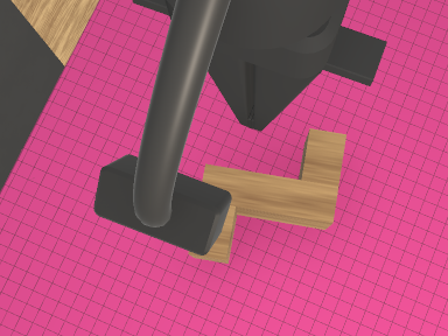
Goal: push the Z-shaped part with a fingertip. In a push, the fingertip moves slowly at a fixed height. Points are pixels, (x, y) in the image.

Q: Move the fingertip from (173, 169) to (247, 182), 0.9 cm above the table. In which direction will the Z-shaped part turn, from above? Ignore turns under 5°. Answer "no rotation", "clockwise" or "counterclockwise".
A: clockwise
